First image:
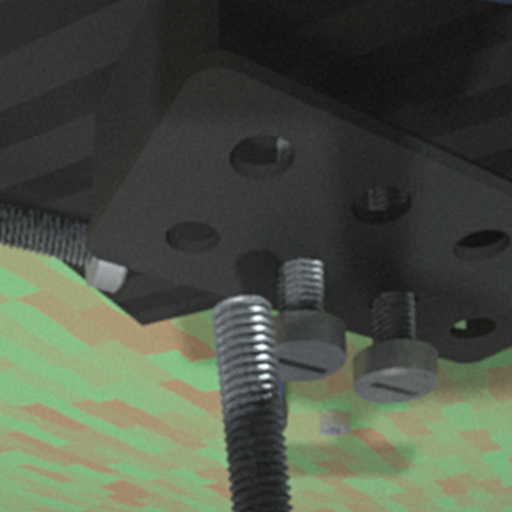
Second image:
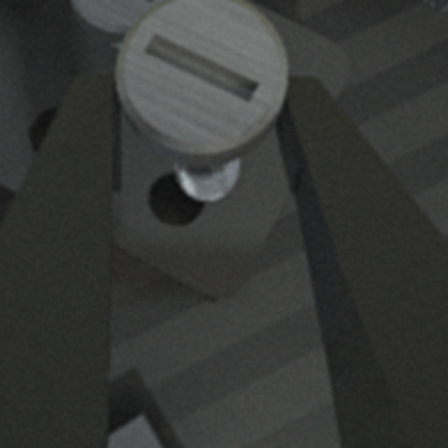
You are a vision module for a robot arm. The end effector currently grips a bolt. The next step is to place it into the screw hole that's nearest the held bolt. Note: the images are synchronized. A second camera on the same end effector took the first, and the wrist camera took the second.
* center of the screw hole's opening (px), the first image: (261, 158)
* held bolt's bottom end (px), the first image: (241, 309)
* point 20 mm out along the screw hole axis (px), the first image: (261, 250)
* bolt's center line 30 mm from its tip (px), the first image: (256, 457)
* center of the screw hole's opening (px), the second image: (176, 198)
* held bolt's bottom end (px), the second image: (207, 170)
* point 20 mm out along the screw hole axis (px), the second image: (182, 180)
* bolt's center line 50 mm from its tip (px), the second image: (202, 96)
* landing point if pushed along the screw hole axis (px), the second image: (194, 201)
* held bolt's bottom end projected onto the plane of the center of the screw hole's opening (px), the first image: (242, 155)
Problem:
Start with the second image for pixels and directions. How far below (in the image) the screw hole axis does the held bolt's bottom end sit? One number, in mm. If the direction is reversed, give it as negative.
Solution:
0.7
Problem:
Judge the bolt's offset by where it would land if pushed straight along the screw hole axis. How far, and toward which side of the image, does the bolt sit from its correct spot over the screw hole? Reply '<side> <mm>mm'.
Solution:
right 4.0mm
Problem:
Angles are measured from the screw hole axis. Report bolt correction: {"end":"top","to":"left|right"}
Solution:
{"end":"top","to":"right"}
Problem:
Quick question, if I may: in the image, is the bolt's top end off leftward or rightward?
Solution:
It is off 6° leftward.
